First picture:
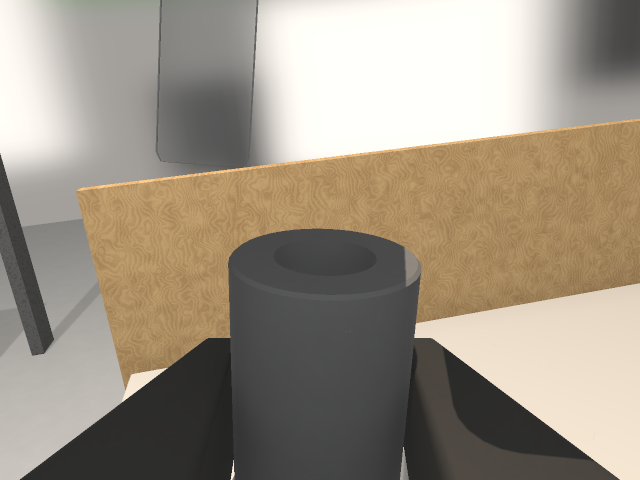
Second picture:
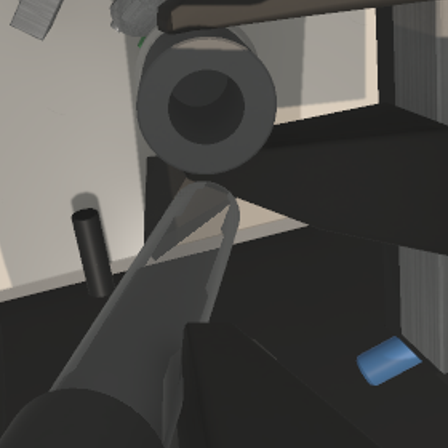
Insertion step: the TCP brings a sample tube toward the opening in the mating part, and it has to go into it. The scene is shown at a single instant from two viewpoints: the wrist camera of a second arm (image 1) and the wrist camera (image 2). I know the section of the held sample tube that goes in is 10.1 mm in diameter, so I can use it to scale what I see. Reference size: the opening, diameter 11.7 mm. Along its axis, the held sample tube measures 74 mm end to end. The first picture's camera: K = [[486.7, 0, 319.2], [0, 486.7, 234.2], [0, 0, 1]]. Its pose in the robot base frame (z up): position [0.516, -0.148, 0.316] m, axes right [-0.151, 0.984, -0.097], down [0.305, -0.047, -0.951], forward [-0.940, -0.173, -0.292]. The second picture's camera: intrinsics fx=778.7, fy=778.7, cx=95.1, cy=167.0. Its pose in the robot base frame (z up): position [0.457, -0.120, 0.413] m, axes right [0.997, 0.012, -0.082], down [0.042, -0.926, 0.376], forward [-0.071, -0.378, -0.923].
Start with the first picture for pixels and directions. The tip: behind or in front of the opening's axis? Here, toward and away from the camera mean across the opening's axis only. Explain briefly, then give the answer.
Tip at x=203, y=164, opening at x=324, y=255
Gap along the axis ≈ 9.6 mm
Pushed straight in, it lands at x=206, y=247
Its miss has a component of 9.7 px away from the viewer
Scale that way ≈ 2.97 px/mm
Offset = 9.7 / 2.97 = 3.3 mm
Answer: behind

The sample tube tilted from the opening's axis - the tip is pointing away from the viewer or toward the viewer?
toward

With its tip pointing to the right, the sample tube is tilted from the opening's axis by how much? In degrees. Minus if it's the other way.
-4
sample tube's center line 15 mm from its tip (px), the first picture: x=209, y=22
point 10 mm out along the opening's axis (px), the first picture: x=328, y=167
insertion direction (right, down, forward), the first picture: [-0.03, 0.95, 0.31]
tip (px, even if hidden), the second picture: x=205, y=212
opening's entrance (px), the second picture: x=206, y=107
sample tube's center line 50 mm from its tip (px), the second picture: x=129, y=375
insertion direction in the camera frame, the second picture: [0.09, -0.25, 0.96]
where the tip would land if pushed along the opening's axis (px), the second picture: x=202, y=193
